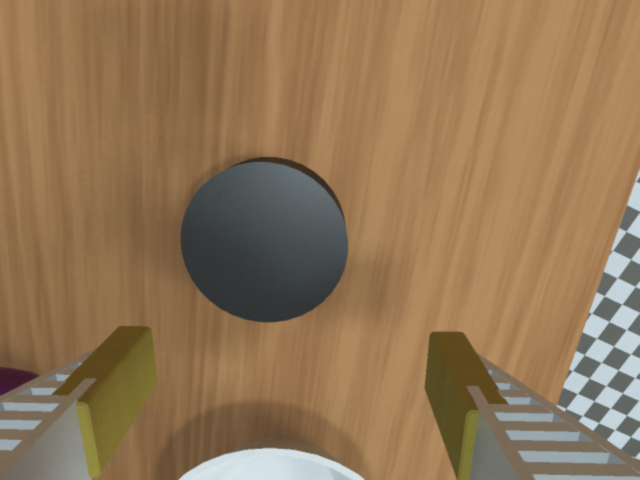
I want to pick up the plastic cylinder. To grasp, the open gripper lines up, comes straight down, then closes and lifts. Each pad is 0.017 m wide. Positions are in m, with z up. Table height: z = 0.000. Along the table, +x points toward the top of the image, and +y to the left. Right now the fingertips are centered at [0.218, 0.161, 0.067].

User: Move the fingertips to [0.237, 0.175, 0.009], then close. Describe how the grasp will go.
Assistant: It's held firmly, and lifts cleanly.

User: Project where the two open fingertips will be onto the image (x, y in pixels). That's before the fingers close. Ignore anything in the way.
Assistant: [172, 238] and [363, 240]

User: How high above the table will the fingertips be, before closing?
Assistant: 0.009 m

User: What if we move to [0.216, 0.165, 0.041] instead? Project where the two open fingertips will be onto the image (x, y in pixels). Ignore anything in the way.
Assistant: [175, 322] and [399, 326]

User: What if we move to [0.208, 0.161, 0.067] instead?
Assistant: [159, 386] and [424, 391]
